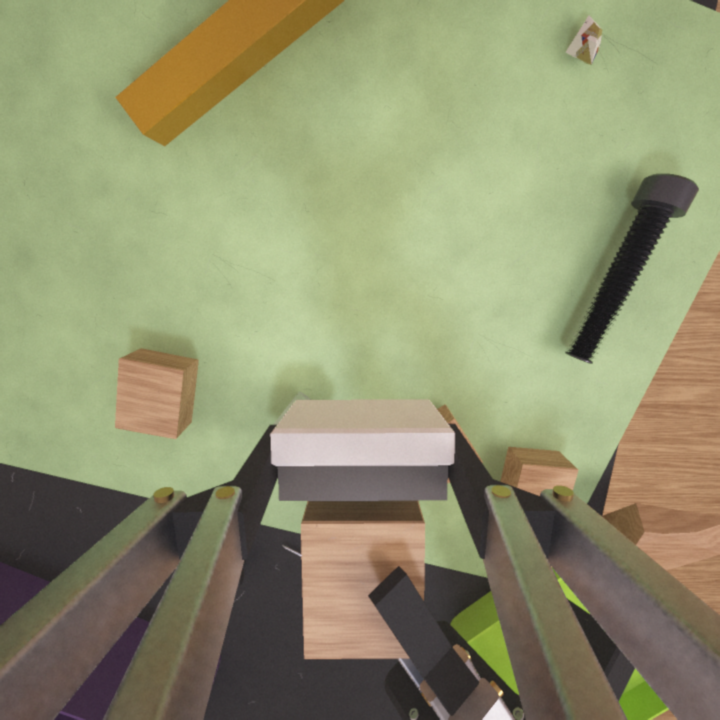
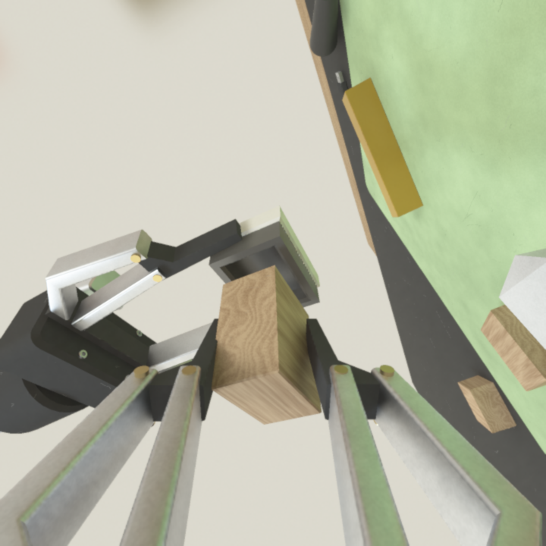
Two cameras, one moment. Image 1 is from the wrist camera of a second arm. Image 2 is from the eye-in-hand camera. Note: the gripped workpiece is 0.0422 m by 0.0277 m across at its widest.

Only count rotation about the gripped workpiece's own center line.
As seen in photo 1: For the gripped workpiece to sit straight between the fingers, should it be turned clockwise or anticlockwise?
anticlockwise
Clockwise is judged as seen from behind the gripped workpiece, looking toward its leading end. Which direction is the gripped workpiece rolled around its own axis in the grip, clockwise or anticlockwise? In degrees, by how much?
anticlockwise, 27°
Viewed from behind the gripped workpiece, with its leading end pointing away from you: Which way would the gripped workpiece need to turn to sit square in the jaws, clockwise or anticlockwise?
clockwise
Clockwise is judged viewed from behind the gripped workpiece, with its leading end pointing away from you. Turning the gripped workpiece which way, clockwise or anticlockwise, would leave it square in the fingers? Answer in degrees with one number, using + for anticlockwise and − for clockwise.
-27
